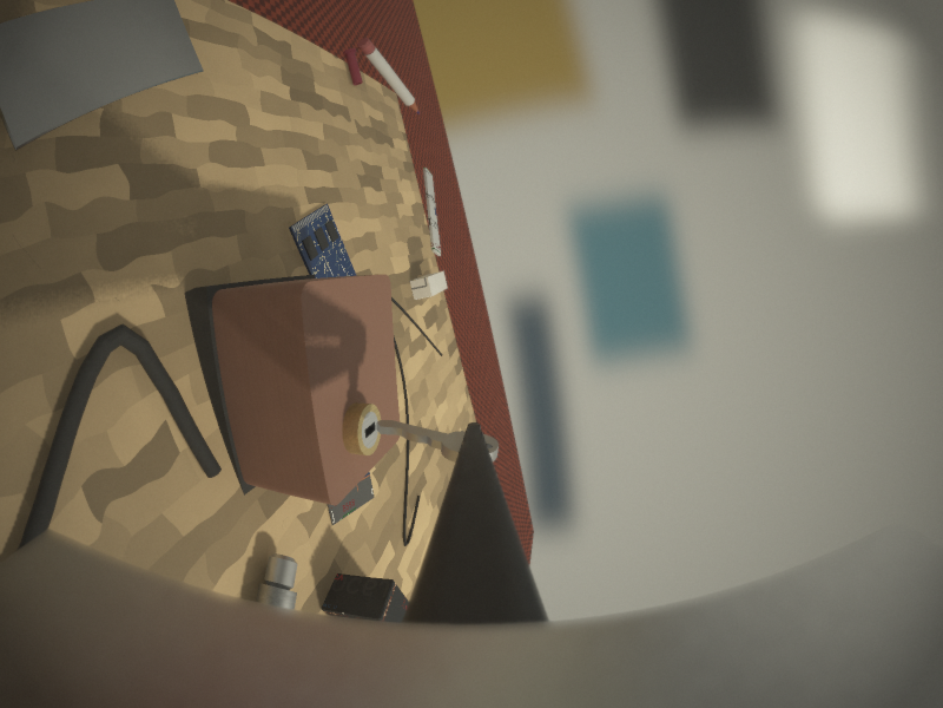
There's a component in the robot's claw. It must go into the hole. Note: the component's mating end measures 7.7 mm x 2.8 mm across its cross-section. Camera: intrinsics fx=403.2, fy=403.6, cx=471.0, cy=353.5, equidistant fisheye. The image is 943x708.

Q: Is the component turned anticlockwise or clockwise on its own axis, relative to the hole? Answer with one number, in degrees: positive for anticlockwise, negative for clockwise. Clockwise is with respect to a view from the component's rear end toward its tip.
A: -2.8
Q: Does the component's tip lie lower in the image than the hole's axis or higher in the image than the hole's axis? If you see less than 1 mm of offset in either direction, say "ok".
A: Higher
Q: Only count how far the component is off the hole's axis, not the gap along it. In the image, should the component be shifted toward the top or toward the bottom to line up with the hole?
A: Toward the bottom
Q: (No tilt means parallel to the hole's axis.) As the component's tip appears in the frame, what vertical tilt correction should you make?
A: Tip tilted down
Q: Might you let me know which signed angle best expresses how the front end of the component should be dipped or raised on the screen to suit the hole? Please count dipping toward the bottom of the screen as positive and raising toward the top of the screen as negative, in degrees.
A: +8.3°
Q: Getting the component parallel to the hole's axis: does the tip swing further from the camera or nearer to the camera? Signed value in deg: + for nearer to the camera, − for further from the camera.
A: 2.3
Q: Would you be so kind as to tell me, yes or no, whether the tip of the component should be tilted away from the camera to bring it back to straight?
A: No
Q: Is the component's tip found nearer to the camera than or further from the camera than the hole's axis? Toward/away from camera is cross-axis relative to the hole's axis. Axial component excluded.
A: Nearer
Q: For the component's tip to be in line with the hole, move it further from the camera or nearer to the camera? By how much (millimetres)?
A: 4.2 mm further
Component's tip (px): (378, 424)
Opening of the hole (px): (370, 429)
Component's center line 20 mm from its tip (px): (429, 437)
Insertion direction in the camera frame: [-0.97, -0.02, 0.22]
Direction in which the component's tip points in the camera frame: [-0.95, -0.16, 0.29]
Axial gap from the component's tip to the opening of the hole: 5.2 mm
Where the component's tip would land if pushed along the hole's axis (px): (365, 423)
